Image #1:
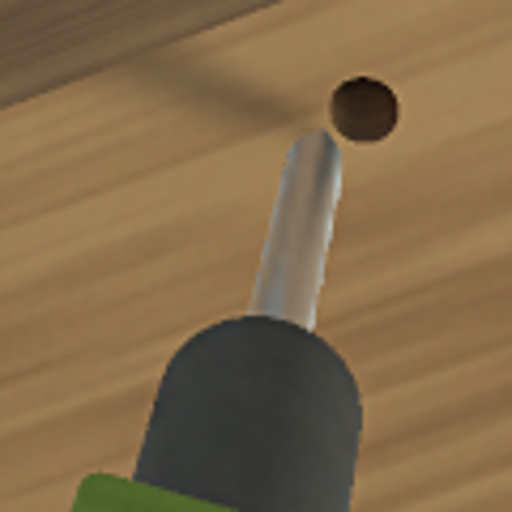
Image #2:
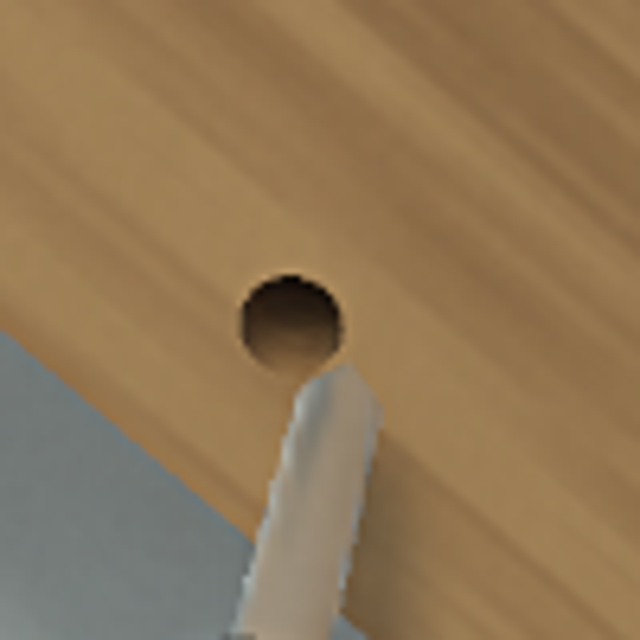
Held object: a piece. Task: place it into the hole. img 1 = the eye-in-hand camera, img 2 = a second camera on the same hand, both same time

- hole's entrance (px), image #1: (364, 110)
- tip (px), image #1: (322, 131)
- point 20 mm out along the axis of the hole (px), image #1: (337, 249)
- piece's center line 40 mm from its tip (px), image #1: (250, 451)
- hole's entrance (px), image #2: (291, 325)
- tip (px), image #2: (348, 368)
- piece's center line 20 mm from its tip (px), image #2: (297, 576)
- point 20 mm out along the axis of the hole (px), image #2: (233, 528)
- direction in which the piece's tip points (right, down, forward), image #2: [0.13, -0.23, 0.96]
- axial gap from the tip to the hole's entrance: 0.2 mm
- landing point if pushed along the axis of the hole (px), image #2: (348, 366)
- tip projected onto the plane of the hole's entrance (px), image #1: (322, 130)
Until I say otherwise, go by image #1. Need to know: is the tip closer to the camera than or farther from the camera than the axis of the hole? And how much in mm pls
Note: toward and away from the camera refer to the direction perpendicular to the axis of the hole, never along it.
farther, 1.7 mm
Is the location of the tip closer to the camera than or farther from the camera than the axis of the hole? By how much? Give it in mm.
farther, 1.7 mm
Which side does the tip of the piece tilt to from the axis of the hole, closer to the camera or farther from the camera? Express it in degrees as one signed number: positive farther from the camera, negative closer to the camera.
0
